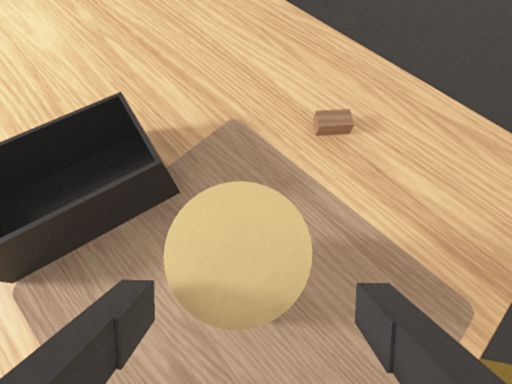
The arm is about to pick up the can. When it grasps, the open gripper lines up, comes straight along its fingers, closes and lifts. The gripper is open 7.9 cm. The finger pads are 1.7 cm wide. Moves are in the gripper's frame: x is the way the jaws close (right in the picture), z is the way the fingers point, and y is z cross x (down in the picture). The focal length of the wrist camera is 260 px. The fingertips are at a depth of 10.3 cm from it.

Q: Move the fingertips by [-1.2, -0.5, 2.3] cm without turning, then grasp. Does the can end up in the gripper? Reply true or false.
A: true

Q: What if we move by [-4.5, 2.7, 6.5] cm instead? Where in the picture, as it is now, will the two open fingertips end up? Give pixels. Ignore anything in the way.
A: [126, 289] and [247, 291]
